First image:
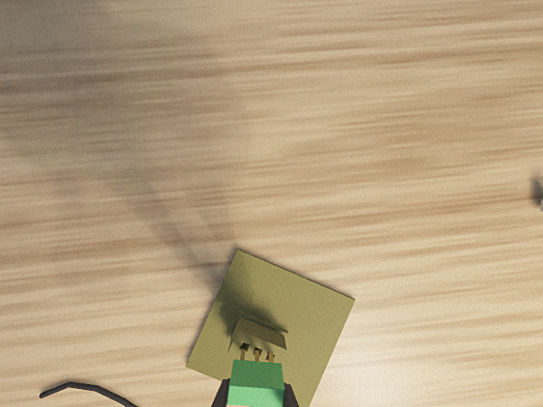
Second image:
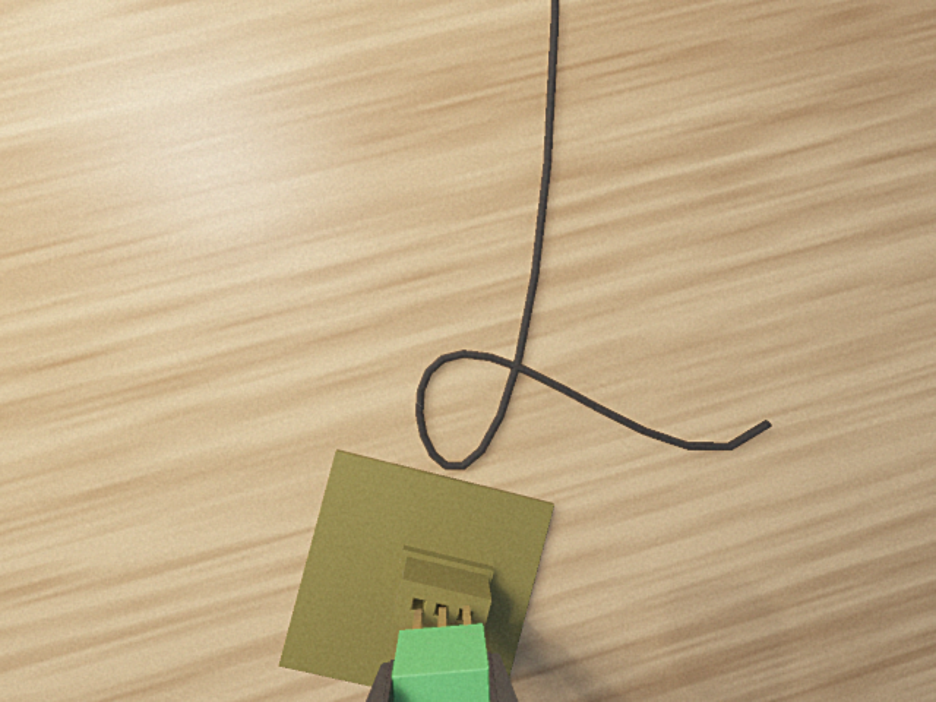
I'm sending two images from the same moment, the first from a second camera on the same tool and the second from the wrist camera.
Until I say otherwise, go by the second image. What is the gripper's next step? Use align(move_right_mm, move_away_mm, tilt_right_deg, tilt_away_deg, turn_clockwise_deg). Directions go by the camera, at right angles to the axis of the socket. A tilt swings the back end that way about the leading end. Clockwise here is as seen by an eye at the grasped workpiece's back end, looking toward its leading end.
align(-0.3, 0.2, 0, 0, 17)
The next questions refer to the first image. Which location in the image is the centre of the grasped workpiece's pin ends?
(256, 352)
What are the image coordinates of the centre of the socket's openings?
(257, 351)
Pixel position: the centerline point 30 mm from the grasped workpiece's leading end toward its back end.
(256, 391)
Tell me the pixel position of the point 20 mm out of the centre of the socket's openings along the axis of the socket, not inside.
(257, 375)
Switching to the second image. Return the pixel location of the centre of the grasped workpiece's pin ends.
(442, 611)
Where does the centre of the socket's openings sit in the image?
(441, 611)
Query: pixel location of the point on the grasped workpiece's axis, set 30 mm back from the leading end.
(441, 678)
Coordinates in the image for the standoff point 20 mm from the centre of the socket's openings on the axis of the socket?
(440, 652)
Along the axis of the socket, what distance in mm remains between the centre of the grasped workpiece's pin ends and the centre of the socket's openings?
0 mm
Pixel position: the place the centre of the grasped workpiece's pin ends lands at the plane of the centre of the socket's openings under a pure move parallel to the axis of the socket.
(442, 610)
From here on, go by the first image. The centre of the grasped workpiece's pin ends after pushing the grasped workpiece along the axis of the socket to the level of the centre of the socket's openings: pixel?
(256, 352)
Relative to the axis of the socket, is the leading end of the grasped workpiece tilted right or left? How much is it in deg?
0°
